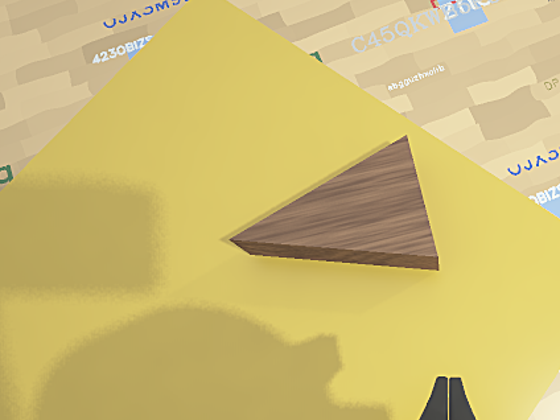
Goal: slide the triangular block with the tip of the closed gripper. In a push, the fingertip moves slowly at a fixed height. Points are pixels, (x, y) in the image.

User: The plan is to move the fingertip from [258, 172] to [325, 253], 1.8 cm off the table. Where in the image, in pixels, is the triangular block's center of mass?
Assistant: [363, 218]

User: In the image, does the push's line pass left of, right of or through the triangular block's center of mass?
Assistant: Left of it

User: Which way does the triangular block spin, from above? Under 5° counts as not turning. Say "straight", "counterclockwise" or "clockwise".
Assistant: counterclockwise
